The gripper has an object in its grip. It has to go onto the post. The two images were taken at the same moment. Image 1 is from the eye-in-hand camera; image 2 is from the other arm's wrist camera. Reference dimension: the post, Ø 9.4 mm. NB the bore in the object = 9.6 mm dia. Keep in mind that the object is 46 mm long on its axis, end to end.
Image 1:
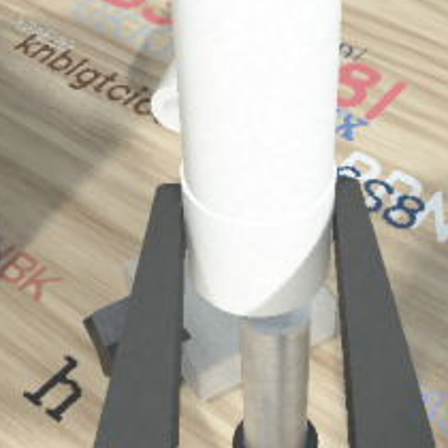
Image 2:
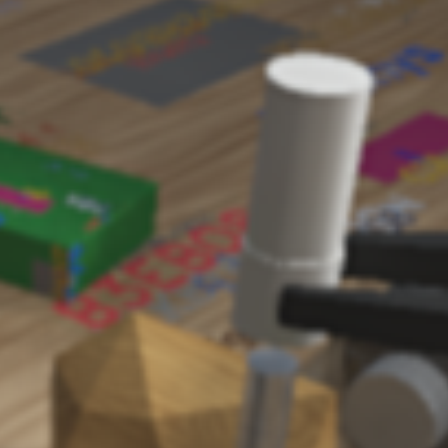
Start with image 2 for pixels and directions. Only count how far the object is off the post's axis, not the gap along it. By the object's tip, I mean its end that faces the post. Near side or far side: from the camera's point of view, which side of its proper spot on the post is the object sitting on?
Near side

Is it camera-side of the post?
Yes.

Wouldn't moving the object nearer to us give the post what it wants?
No
